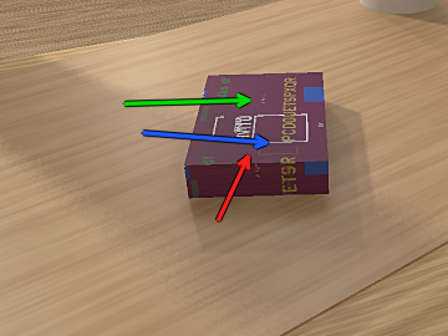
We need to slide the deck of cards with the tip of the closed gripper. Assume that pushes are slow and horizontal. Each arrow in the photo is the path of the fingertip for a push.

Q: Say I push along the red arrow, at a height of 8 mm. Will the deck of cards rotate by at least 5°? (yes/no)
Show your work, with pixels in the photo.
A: The push goes from (218, 219) to (248, 157).
In the photo, it goes mostly up.
The center of mass is at (262, 128).
The push's line passes through the center of mass.
Pushing up, through the center of mass, slides it with almost no turn.
Answer: no
